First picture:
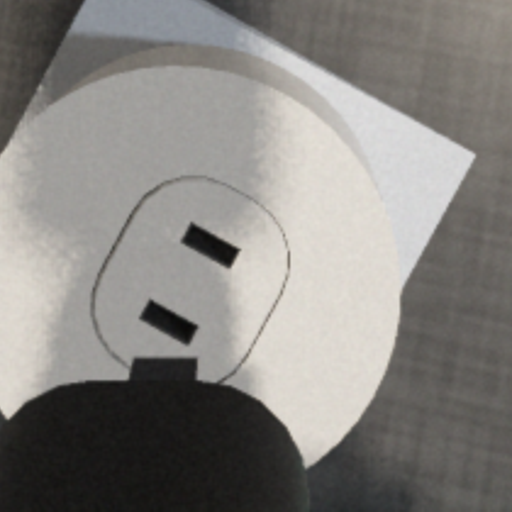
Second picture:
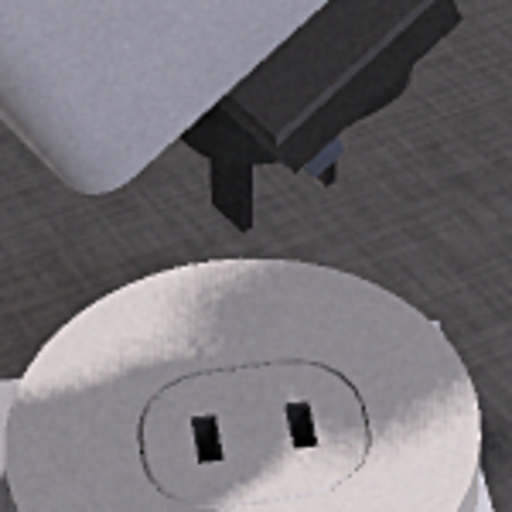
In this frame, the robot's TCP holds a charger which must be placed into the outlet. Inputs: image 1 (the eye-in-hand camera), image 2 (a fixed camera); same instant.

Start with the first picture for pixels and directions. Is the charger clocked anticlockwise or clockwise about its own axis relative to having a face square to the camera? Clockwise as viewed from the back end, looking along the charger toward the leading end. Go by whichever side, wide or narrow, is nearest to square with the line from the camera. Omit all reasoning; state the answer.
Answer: Anticlockwise
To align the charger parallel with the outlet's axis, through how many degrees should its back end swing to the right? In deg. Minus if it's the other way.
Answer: -3
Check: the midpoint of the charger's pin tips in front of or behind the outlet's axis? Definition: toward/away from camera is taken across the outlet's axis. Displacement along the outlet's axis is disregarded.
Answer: In front
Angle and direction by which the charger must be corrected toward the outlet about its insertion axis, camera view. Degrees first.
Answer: 28° clockwise
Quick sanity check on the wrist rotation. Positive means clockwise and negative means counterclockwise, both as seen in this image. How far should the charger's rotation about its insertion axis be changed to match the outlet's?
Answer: 28°
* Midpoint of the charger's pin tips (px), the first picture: (166, 427)
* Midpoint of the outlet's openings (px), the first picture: (189, 284)
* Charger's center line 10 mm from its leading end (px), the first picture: (156, 490)
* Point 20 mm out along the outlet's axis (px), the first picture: (173, 348)
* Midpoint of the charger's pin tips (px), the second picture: (274, 194)
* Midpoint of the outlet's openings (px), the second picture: (254, 431)
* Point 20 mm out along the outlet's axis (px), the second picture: (249, 329)
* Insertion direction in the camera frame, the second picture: [-0.04, 0.75, 0.67]
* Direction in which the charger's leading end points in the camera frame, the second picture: [-0.06, 0.72, 0.69]
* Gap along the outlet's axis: 43.5 mm
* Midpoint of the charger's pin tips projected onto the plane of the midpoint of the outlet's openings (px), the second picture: (282, 430)
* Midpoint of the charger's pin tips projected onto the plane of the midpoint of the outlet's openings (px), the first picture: (204, 263)
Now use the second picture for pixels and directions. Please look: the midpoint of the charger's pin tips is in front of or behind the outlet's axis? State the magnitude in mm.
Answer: 0.0 mm
